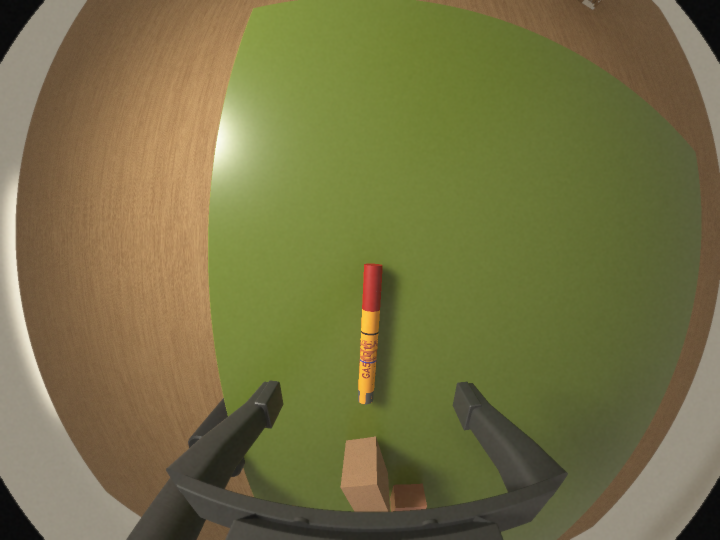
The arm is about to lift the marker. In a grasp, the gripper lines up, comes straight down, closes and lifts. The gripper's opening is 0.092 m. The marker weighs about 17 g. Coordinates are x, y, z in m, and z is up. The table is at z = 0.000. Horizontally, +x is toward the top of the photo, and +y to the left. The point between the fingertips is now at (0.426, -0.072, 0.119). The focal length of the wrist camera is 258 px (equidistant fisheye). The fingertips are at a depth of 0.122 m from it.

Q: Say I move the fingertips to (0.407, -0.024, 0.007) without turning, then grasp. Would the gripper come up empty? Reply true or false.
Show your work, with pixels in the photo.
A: Open fingertips: (272, 339) and (366, 343)
Their height above the table: 0.007 m
Way in: a finger hits the marker at (369, 339).
Answer: true

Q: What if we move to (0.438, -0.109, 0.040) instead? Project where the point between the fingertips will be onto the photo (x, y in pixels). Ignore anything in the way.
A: (416, 324)

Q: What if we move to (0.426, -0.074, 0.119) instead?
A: (372, 398)

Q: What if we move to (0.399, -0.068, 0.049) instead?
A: (363, 373)

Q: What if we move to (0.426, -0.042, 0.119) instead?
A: (310, 395)

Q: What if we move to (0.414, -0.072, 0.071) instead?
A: (369, 372)

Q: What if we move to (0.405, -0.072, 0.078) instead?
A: (368, 387)

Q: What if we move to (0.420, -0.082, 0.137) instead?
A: (389, 429)

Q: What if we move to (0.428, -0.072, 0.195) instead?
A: (365, 531)
